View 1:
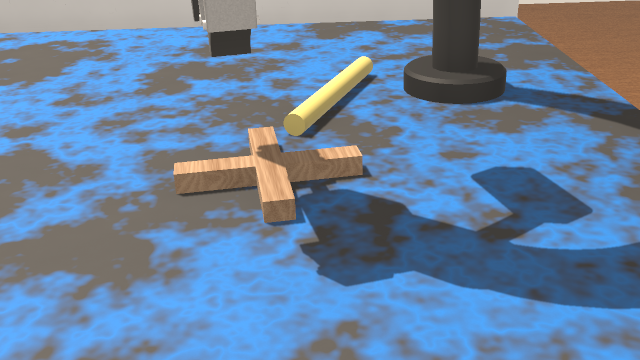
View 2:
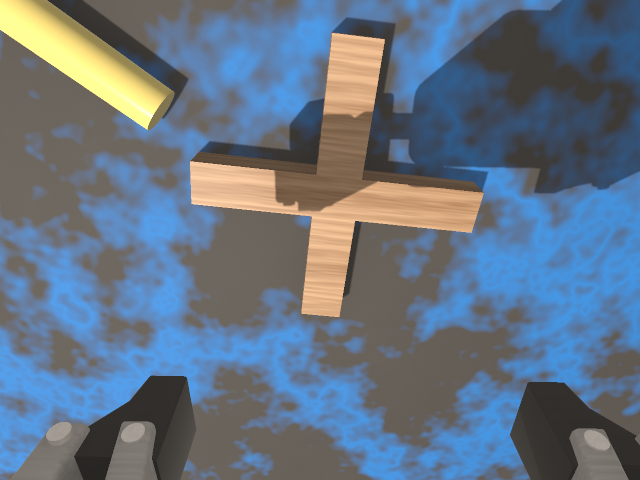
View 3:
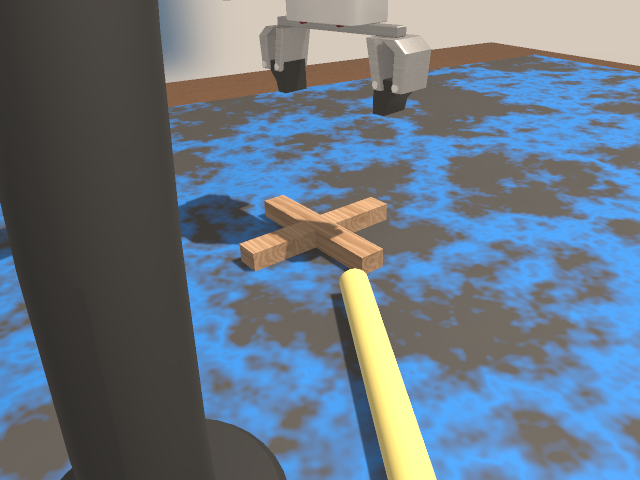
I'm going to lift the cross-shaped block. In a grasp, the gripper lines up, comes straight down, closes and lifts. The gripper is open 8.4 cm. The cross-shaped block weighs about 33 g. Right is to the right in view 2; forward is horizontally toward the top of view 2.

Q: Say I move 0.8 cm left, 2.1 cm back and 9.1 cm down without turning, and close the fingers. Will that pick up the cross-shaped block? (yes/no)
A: yes
